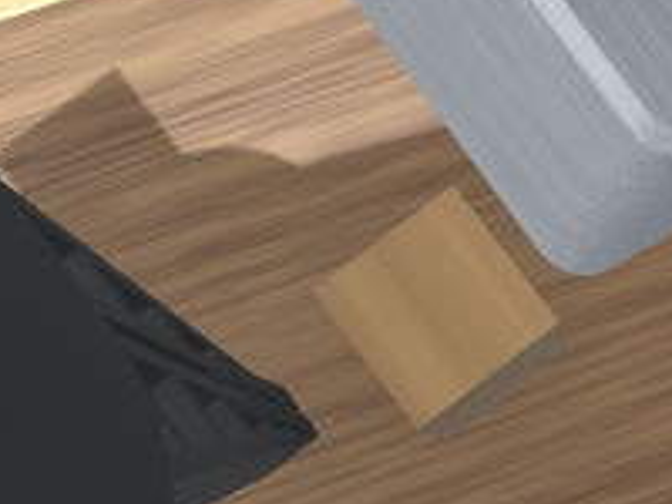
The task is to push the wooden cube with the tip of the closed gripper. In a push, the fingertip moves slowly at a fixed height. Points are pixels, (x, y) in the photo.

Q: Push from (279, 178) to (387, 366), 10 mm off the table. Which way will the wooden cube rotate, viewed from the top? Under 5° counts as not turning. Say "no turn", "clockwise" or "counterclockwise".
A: counterclockwise
